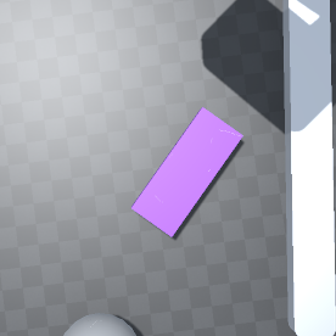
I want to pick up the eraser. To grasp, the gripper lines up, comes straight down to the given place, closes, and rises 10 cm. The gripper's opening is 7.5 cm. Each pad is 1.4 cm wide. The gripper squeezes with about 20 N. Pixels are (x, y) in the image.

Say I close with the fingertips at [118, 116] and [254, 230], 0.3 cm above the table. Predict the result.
It's held firmly, and lifts cleanly.
